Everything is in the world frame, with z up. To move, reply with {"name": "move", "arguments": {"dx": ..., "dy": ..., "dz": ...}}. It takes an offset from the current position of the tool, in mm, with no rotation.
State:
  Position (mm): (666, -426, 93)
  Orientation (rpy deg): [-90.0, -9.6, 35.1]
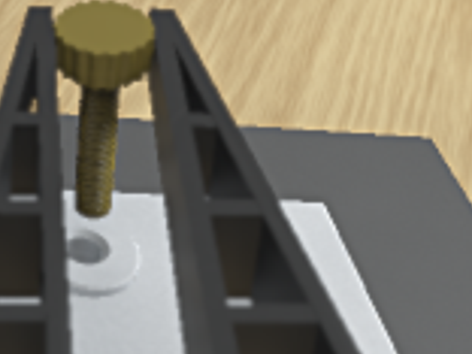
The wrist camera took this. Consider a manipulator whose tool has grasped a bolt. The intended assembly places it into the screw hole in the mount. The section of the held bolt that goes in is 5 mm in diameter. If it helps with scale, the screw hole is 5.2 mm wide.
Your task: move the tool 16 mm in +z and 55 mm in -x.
{"name": "move", "arguments": {"dx": -55, "dy": 0, "dz": 16}}
